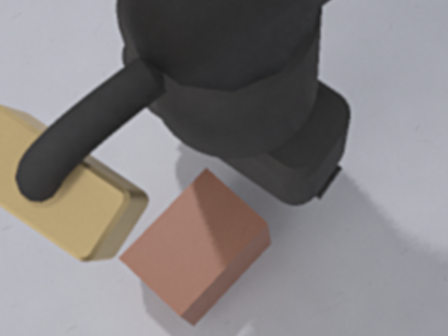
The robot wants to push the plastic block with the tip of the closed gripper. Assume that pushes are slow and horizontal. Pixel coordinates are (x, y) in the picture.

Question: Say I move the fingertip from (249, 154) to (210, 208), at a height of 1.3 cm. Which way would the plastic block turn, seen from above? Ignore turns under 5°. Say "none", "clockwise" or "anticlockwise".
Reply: anticlockwise
